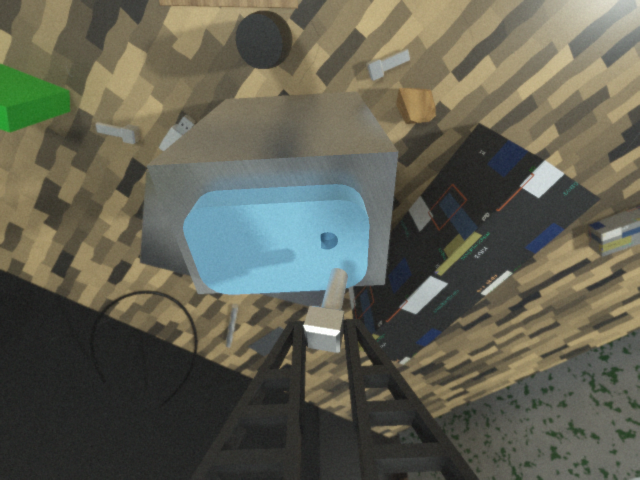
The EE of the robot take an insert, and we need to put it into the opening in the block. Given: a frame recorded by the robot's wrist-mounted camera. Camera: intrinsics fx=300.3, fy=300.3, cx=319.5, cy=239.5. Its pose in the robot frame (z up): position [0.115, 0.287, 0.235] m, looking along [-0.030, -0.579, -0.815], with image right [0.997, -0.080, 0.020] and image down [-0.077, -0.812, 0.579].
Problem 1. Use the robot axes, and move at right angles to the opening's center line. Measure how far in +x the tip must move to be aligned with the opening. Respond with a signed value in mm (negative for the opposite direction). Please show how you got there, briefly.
Move right ≈ -2.8 mm, along [1.00, 0.01, 0.00]
Move away from the camera ≈ -3.3 mm, along [0.01, -1.00, 0.00]
x: -2.8 × 1.0 + -3.3 × 0.01 = -2.8 mm
So: -2.8

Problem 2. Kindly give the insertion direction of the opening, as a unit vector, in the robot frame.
[0.00, 0.00, -1.00]

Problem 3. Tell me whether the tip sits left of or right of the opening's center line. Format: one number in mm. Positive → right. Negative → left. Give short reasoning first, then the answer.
Tip at [337, 274], opening at [327, 241]
Gap along the axis ≈ 16.3 mm
Pushed straight in, it lands at [335, 247]
Its miss has a component of 7.1 px right
Scale that way ≈ 2.55 px/mm
Offset = 7.1 / 2.55 = 2.8 mm
So: 2.8

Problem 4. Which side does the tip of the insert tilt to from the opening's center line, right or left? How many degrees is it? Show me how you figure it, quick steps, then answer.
Tip at [337, 274]
20 mm back along its center line: [326, 321]
If it were straight, that would be at [342, 320]
The difference has a component of 15.9 px left
At about 3.35 px/mm, that's 15.9 / 3.35 = 4.7 mm
Its tail end leans asin(4.7 / 20) = 14° that way, so its tip points right
So: Right, 14°

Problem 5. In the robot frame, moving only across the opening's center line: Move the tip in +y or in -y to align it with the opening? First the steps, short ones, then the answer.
Move right ≈ -2.8 mm, along [1.00, 0.01, 0.00]
Move away from the camera ≈ -3.3 mm, along [0.01, -1.00, 0.00]
y: -2.8 × 0.01 + -3.3 × -1.0 = 3.3 mm
So: +y

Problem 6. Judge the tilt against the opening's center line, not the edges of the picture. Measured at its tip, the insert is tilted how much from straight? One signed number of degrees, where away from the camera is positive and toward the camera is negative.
-2°

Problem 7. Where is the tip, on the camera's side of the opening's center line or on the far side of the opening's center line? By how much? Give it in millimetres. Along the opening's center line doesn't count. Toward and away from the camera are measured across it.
Far side, 3.3 mm

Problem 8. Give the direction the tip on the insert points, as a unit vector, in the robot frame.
[0.24, 0.03, -0.97]
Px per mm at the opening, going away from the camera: 2.1
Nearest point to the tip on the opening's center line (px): [329, 268]
